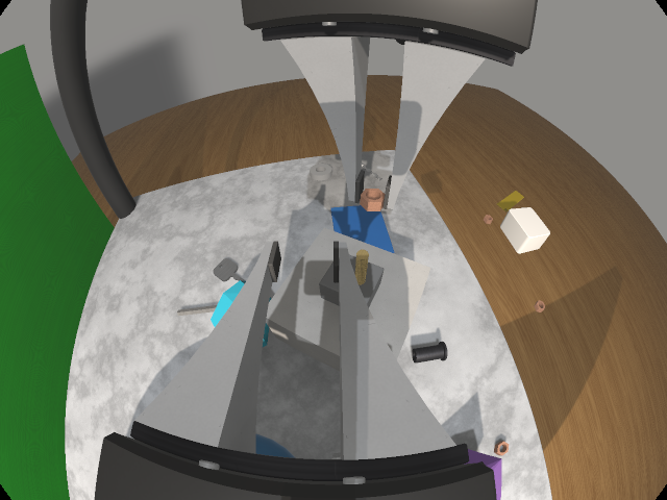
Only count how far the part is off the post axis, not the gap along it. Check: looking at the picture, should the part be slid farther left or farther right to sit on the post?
Farther left
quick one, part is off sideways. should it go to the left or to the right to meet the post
to the left
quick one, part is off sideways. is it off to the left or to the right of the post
to the right
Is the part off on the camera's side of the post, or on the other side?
the other side
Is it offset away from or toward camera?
Away
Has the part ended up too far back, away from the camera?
Yes
